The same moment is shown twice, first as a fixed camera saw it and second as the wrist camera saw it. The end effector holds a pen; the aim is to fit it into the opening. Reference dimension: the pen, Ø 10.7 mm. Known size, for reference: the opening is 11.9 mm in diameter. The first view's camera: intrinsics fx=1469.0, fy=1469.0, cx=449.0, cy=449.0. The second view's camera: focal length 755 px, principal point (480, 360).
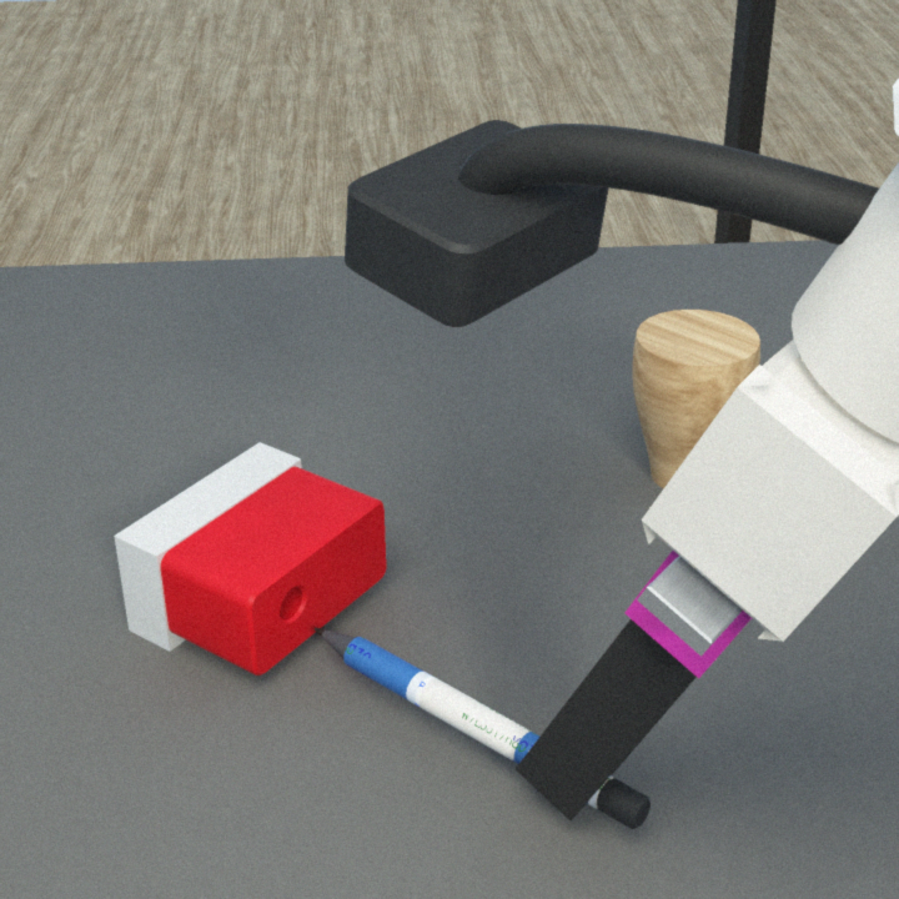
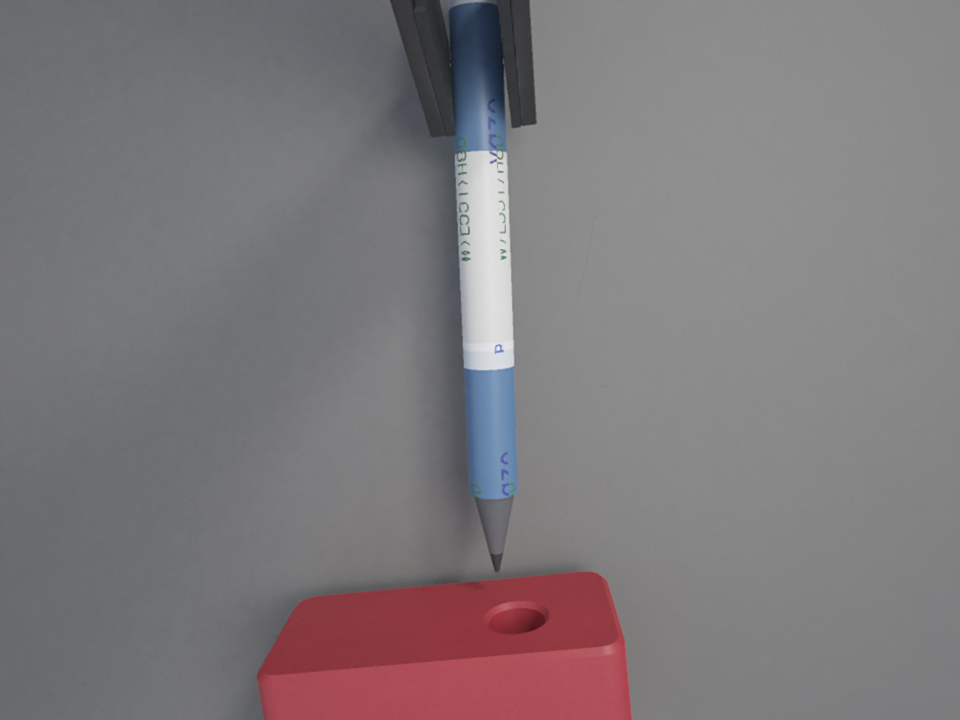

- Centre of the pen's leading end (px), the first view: (315, 628)
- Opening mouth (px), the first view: (293, 604)
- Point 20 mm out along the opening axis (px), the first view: (339, 625)
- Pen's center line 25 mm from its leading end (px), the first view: (369, 659)
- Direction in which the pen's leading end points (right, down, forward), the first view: [-0.77, -0.34, 0.54]
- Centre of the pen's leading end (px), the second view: (497, 571)
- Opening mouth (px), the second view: (516, 617)
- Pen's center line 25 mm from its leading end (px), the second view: (492, 461)
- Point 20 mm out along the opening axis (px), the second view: (506, 526)
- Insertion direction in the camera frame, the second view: [0.11, 0.98, 0.15]
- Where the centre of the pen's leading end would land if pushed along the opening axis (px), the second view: (500, 596)
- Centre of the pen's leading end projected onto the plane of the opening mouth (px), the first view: (301, 622)
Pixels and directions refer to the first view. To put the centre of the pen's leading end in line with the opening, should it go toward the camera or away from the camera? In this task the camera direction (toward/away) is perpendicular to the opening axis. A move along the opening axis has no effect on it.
Toward
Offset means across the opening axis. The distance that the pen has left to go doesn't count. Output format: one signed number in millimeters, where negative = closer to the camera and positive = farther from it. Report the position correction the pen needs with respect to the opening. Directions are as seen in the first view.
-9.8
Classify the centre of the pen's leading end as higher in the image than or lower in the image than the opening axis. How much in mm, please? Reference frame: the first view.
4.3 mm lower
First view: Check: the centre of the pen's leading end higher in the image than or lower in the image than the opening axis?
Lower
